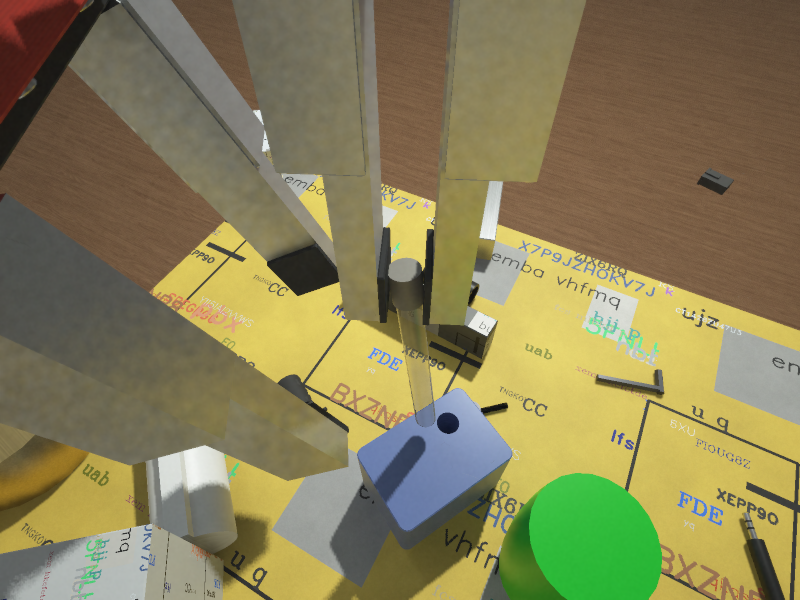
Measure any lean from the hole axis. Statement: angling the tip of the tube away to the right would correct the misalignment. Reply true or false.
false
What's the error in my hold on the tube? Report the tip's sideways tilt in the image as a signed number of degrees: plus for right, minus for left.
7°
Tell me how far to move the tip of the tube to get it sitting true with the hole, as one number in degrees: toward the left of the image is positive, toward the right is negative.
7°
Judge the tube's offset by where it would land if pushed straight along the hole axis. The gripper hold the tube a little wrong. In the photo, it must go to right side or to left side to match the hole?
Right side
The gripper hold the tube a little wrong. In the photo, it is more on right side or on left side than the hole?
Left side
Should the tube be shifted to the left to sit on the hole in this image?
No
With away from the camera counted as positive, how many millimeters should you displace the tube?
5.1 mm
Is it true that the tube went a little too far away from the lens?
No
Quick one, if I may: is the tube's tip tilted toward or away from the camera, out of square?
Toward
